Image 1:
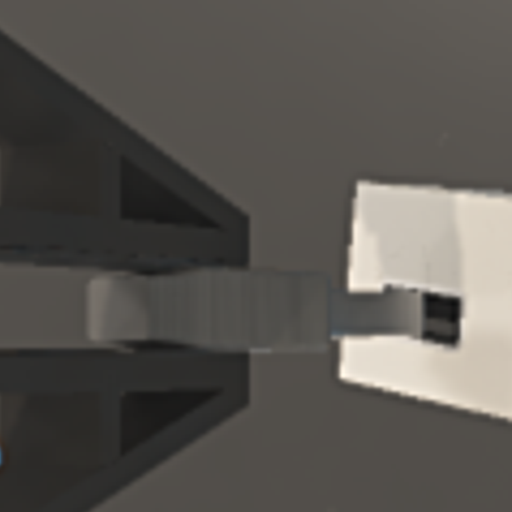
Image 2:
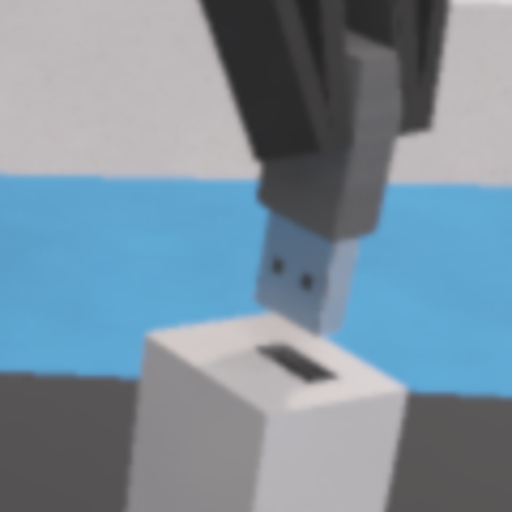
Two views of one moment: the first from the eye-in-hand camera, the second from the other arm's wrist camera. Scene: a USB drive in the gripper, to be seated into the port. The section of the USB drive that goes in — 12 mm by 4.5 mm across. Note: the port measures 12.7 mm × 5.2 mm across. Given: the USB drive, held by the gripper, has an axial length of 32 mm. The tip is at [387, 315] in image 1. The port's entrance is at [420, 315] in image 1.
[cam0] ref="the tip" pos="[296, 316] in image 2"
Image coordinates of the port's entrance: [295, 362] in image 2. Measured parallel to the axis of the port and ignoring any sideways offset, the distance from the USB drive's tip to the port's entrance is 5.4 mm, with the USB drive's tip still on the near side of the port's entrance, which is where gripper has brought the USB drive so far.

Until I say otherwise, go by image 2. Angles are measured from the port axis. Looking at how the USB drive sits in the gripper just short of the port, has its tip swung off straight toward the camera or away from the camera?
Its tip has swung 2° away from the camera.

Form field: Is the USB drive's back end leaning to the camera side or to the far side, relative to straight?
The back end leans 2° to the camera side.

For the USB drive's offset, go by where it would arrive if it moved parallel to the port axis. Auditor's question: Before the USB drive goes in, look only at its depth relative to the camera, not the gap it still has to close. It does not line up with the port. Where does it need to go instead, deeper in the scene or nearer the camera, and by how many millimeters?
Nearer the camera, 1 mm

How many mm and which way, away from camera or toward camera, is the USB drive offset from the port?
1 mm away from the camera.

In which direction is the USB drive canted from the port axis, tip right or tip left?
Left

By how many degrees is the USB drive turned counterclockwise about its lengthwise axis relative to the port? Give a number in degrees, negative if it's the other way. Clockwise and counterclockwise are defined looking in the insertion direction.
8

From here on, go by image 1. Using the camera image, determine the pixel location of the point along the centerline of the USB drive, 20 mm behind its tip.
[222, 311]

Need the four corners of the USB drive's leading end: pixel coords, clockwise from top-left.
[353, 295], [424, 291], [424, 336], [352, 338]

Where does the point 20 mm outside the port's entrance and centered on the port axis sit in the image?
[266, 312]

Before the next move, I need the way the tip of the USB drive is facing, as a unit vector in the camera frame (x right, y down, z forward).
[0.84, 0.01, 0.54]

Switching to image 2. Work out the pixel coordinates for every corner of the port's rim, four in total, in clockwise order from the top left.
[250, 347], [283, 342], [341, 378], [308, 384]

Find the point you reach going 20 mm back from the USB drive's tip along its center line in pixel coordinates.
[327, 149]

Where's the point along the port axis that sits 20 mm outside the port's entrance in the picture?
[321, 197]

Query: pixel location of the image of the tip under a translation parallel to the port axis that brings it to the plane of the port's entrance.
[290, 359]

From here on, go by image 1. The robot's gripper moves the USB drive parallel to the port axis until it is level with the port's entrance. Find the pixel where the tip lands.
[427, 316]

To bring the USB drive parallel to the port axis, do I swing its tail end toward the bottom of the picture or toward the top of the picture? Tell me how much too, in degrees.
0°
